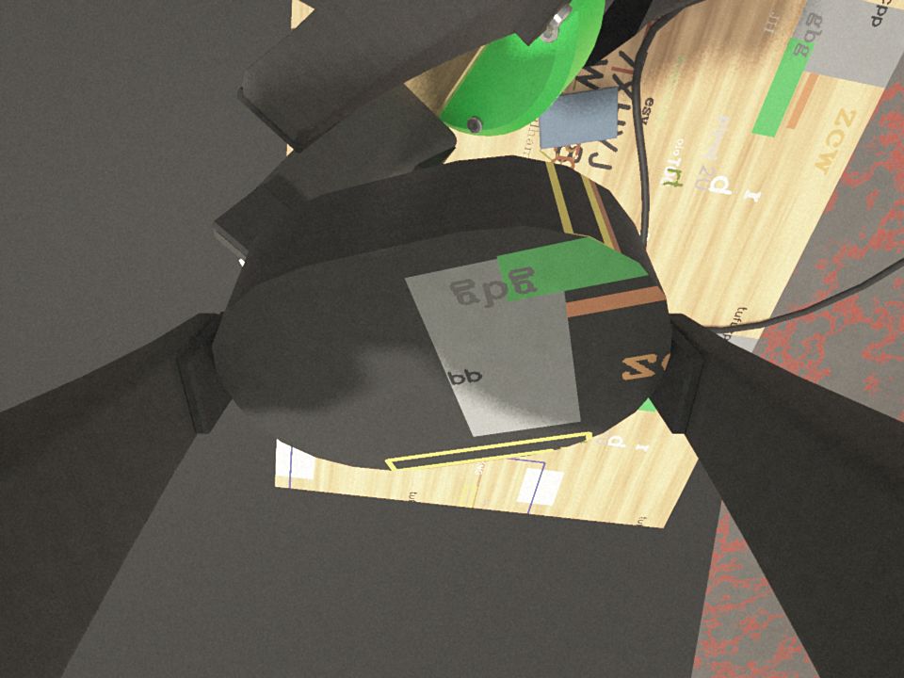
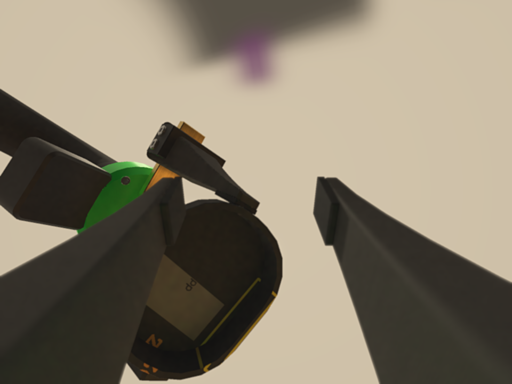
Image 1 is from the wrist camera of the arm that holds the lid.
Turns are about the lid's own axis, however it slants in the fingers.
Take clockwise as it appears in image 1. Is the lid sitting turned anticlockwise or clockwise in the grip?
Anticlockwise

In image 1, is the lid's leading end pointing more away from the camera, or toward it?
Away

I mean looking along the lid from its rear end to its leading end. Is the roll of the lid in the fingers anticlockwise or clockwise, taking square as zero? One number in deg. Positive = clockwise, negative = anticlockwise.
-15

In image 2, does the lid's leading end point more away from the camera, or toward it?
Toward
